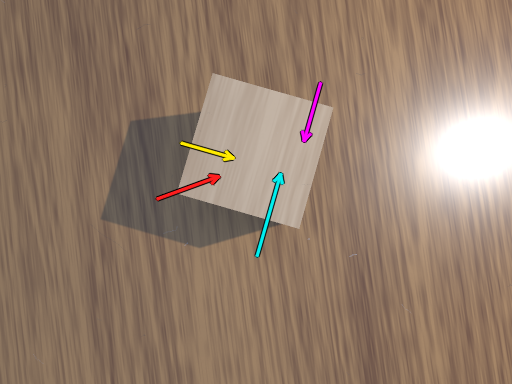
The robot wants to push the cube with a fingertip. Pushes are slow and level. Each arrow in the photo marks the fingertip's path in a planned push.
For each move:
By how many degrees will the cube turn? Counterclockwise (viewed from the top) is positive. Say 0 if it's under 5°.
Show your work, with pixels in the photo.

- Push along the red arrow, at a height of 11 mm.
Center of mass: (255, 158)
Path: (157, 198) to (218, 176)
The line of the push goes through the center of mass.
The fingertip meets that side 36° from head-on, so it slides along it, and the force ends up right of the center of mass.
That turns it counterclockwise.
Answer: 7
